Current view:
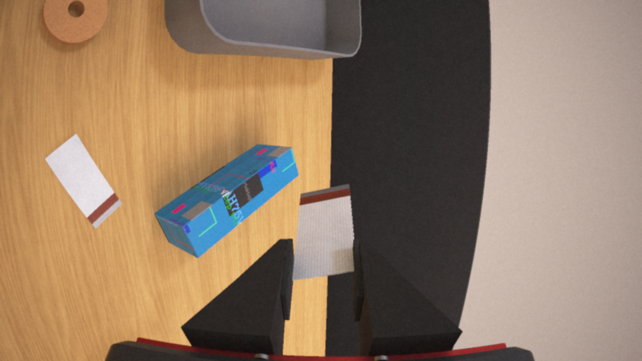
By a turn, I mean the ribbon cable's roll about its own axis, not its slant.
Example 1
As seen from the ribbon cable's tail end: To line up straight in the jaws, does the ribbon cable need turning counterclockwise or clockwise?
clockwise
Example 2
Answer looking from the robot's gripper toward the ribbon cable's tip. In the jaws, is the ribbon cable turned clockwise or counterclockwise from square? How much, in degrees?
counterclockwise, 14.9°
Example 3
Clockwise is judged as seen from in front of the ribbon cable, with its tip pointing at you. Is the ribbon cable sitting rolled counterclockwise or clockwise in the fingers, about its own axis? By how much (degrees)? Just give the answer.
clockwise, 14.9°
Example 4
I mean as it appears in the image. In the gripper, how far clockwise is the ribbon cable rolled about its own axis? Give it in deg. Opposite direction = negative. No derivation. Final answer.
-14.9
